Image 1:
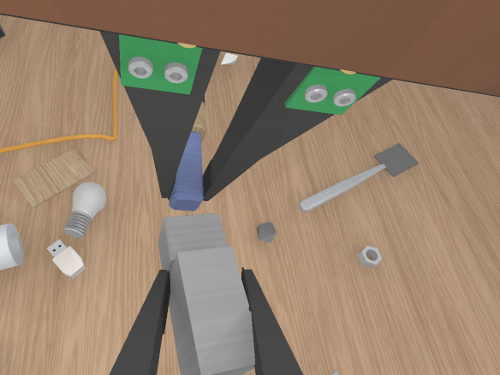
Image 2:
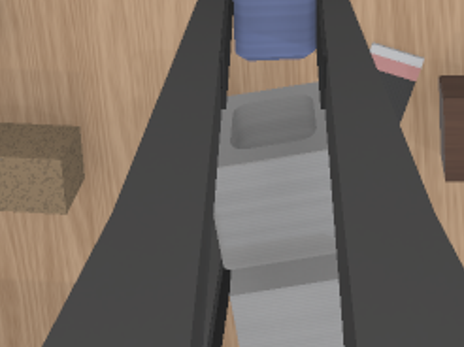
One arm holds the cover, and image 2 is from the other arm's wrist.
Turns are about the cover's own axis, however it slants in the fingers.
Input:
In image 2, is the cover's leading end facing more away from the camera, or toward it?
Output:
toward

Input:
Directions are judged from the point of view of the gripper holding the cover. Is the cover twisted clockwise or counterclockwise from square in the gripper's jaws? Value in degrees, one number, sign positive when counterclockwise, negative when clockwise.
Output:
-12

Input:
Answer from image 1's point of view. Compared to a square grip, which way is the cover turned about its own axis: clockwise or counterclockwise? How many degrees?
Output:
clockwise, 12°
